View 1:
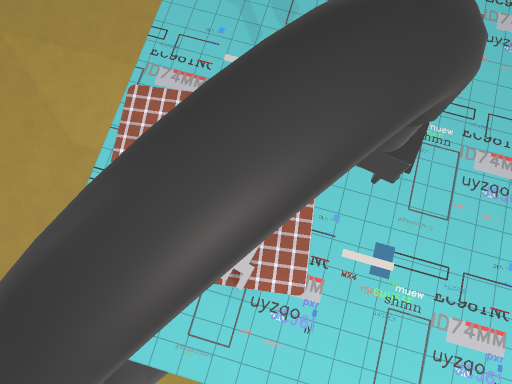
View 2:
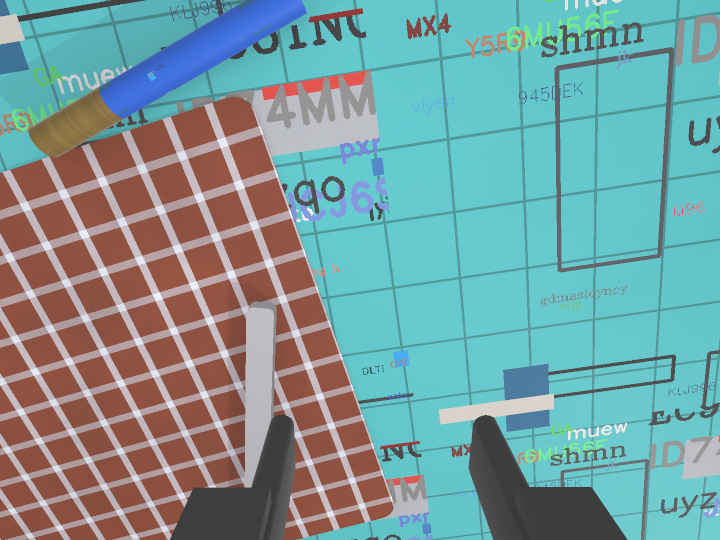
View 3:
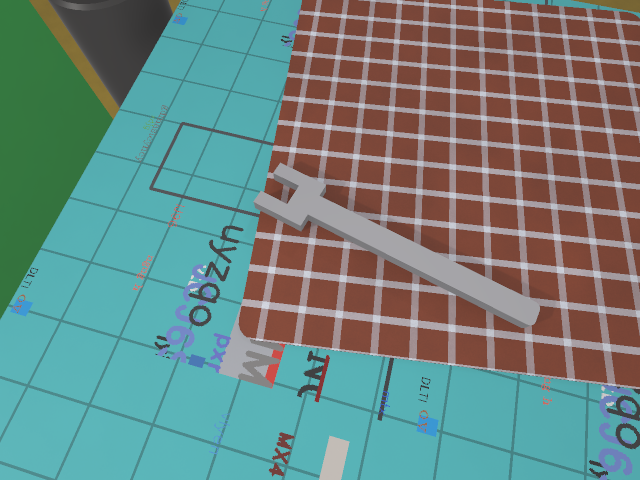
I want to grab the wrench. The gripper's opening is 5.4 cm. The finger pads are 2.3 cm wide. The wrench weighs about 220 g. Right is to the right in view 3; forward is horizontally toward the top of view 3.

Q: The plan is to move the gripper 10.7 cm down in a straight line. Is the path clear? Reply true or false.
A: true
